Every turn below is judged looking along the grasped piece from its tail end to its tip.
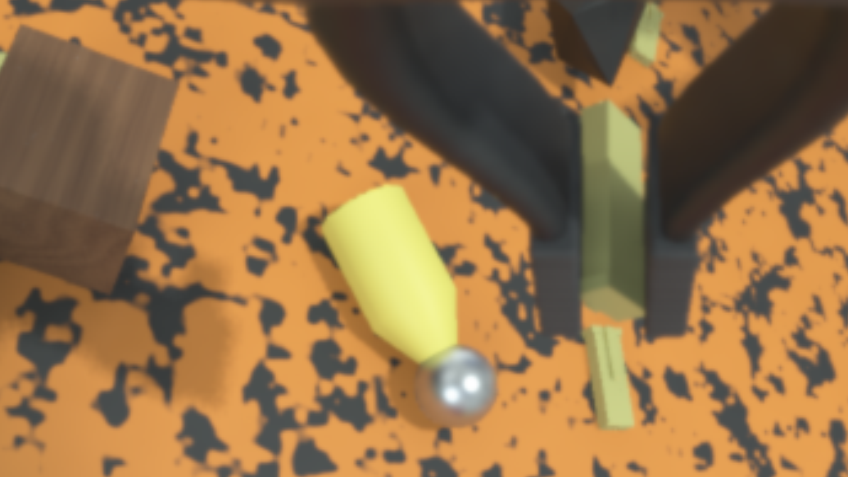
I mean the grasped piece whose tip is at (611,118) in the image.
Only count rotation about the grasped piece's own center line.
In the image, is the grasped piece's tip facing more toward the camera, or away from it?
Away
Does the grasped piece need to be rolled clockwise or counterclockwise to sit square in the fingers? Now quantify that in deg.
31.1° clockwise
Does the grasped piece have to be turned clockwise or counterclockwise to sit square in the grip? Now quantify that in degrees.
31.1° clockwise
